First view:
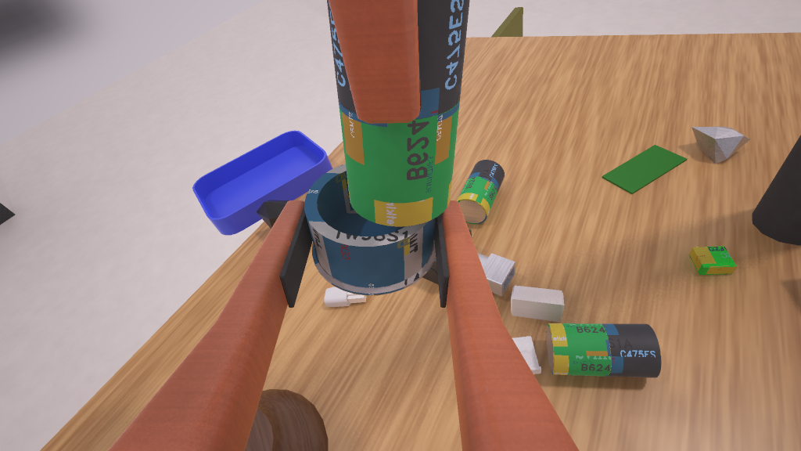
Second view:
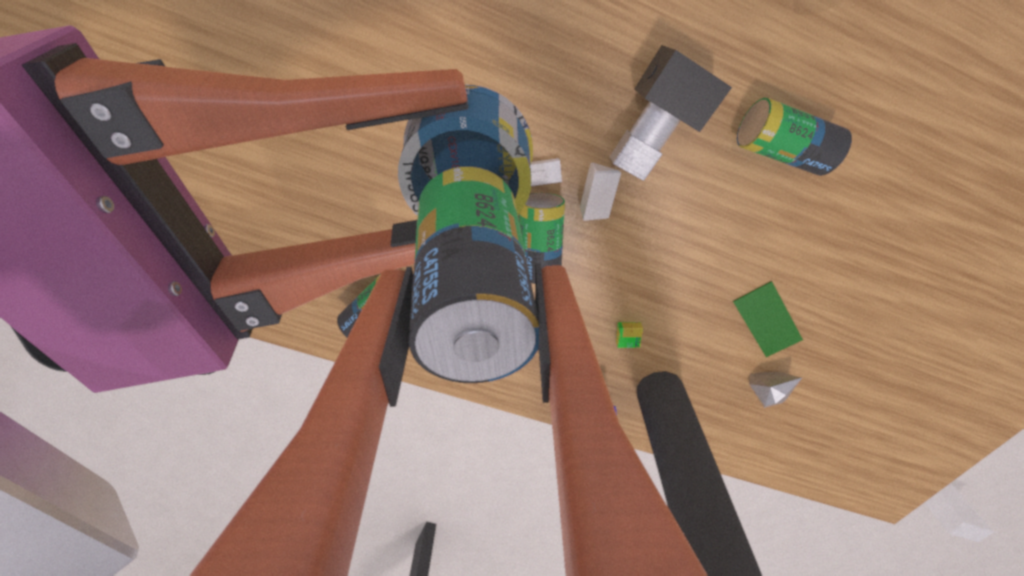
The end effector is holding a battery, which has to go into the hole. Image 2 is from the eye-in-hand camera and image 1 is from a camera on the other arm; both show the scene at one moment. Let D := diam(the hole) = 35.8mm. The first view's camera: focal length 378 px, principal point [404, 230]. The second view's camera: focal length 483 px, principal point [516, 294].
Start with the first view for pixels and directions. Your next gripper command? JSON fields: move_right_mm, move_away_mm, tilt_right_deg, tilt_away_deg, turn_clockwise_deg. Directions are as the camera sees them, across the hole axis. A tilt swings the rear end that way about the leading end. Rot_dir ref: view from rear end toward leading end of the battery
{"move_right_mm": -9.7, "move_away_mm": 1.8, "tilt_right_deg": -1, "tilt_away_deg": -5, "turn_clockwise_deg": 0}
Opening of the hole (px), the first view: [370, 197]
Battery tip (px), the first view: [400, 195]
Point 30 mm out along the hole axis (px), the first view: [363, 115]
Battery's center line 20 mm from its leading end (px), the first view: [399, 139]
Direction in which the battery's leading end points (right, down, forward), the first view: [0.00, 0.76, 0.65]
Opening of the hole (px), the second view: [465, 181]
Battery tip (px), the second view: [467, 210]
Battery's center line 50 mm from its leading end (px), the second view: [474, 312]
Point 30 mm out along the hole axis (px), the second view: [459, 235]
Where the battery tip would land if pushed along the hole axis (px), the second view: [467, 207]
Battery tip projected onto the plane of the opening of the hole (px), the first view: [400, 199]

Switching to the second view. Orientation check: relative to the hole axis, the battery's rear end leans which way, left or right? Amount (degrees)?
Right, 5°
